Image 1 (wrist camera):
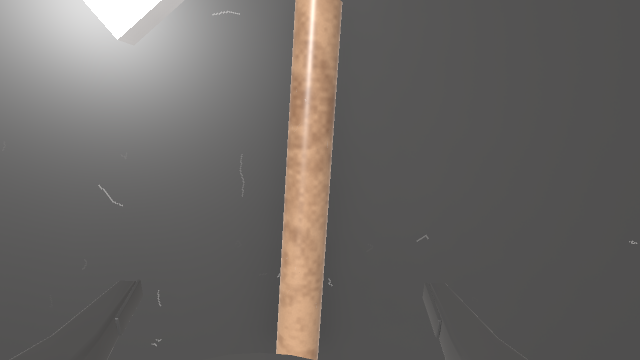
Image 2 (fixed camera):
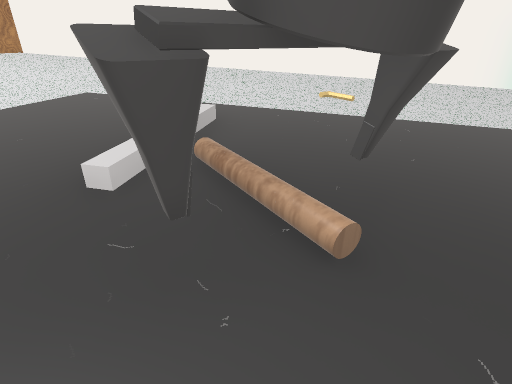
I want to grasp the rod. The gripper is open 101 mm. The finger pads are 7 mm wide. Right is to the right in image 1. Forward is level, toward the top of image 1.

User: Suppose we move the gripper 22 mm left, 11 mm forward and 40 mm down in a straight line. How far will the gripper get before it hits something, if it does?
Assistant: About 30 mm
